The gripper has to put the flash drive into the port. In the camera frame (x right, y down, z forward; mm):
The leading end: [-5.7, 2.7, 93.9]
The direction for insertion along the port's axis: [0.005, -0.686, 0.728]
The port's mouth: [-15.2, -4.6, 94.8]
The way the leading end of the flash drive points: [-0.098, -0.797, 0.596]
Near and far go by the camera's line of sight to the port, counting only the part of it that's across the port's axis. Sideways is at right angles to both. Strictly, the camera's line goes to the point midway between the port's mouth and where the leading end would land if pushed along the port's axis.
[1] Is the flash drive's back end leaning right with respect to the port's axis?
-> yes

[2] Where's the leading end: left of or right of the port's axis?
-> right

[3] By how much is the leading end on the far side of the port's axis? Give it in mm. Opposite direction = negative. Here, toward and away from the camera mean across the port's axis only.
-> 3.1

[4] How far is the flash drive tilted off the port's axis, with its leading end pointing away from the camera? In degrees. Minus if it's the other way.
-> -9
